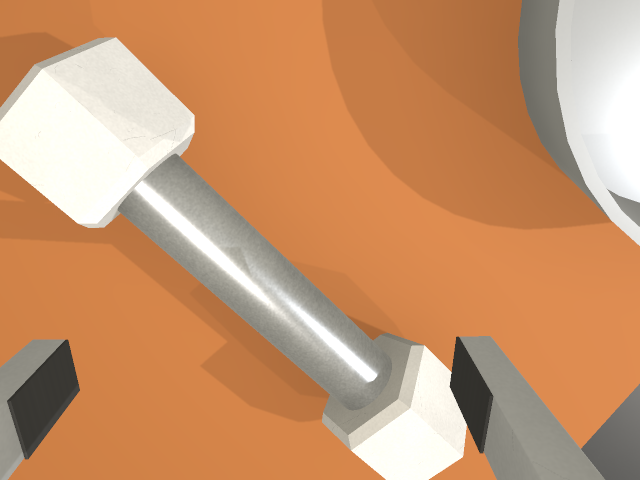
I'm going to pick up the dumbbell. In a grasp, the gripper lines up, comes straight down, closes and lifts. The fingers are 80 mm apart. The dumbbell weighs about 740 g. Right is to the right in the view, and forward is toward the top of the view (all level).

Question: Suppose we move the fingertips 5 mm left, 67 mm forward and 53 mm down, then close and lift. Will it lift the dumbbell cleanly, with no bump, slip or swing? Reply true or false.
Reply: false

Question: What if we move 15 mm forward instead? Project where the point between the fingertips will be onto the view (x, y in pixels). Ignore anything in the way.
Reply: [261, 300]

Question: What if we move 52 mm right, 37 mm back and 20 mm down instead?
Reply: [457, 425]
